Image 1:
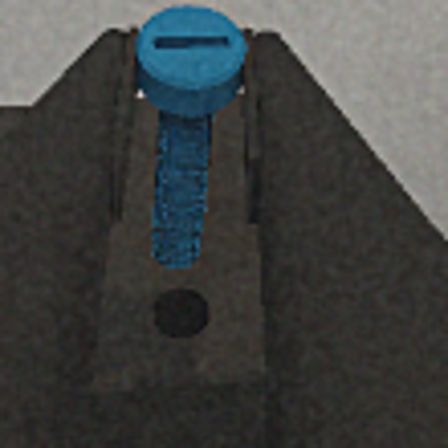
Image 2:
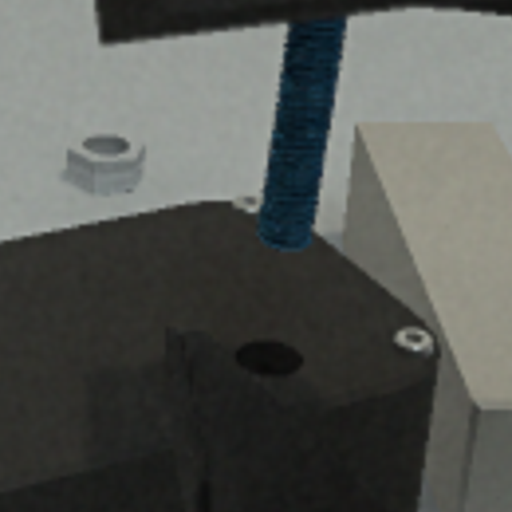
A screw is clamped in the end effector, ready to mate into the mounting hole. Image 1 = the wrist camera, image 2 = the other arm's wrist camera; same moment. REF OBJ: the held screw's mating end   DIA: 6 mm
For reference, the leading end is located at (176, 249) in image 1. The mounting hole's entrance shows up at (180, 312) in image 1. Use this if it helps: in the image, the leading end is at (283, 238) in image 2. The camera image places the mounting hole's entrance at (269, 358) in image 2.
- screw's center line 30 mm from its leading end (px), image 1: (187, 89)
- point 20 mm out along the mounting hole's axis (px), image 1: (180, 217)
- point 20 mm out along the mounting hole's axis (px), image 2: (284, 196)
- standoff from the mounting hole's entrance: 16 mm
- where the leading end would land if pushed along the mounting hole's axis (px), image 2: (271, 366)
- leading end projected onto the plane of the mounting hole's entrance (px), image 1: (177, 323)
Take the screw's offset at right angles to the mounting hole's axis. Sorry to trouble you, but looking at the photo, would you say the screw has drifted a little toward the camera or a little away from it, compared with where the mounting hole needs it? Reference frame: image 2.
toward
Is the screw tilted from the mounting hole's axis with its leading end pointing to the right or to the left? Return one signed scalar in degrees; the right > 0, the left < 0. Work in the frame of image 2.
-3
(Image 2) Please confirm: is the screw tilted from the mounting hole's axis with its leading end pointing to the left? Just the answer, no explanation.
yes
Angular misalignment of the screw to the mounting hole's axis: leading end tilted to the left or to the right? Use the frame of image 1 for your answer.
left
